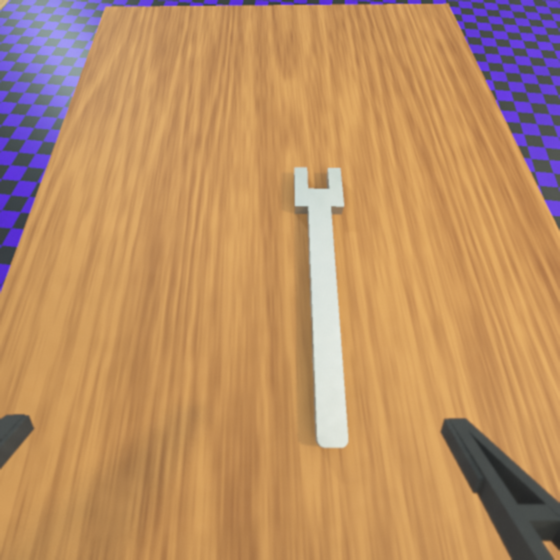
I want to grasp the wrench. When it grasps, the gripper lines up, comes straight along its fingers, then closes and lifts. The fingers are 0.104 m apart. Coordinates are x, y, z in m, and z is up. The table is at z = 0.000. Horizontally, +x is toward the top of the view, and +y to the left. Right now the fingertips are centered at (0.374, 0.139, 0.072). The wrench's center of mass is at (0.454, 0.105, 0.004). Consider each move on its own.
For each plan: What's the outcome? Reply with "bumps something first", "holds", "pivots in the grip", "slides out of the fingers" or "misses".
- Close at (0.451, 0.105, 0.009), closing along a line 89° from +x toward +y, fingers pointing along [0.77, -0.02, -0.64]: slides out of the fingers
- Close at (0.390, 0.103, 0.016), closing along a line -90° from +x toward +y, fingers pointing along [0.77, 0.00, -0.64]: misses
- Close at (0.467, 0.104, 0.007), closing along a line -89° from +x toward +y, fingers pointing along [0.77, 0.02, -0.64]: holds
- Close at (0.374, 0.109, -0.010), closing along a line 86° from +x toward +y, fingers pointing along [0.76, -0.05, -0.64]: bumps something first
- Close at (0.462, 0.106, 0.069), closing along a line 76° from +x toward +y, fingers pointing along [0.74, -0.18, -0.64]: misses
